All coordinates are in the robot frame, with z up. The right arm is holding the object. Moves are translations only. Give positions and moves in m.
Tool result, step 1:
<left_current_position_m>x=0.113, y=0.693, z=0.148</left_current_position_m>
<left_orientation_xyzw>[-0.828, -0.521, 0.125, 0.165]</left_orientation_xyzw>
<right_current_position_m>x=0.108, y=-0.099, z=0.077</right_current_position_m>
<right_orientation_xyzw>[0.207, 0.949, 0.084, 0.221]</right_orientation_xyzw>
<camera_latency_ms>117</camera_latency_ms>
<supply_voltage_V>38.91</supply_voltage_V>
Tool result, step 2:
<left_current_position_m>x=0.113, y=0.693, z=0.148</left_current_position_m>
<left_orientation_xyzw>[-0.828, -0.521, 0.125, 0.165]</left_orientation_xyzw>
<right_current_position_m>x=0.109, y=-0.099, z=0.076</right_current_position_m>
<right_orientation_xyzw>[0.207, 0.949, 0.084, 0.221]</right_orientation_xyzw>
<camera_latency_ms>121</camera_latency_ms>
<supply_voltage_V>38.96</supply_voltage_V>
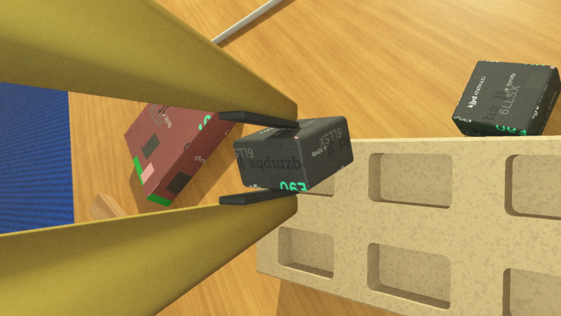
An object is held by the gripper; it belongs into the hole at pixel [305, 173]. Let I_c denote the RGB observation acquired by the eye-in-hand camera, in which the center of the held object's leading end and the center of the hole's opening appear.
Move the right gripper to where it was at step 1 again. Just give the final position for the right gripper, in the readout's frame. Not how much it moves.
x=0.108, y=-0.099, z=0.077
